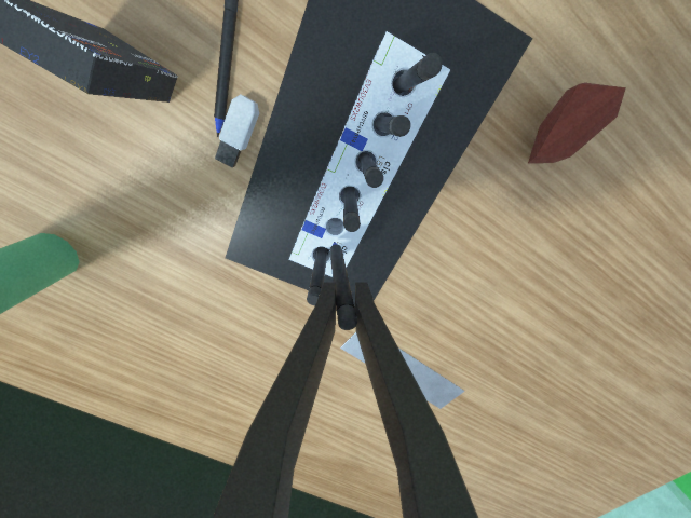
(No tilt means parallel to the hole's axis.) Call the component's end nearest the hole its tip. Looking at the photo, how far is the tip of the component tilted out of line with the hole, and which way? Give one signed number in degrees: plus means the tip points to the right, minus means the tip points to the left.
-5°
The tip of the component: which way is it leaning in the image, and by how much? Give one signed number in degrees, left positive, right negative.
5°
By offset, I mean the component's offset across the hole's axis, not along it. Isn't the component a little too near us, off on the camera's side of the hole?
No
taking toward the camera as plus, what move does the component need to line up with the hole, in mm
+9 mm
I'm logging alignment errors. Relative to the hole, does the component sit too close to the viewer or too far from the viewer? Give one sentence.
It sits too far from the viewer.
